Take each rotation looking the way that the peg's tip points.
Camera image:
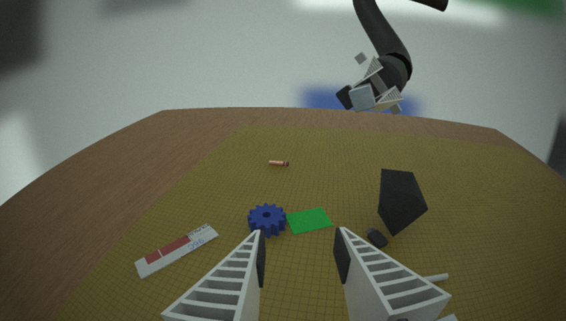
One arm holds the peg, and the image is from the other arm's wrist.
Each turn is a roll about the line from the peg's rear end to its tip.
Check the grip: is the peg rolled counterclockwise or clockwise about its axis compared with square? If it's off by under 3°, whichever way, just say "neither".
counterclockwise
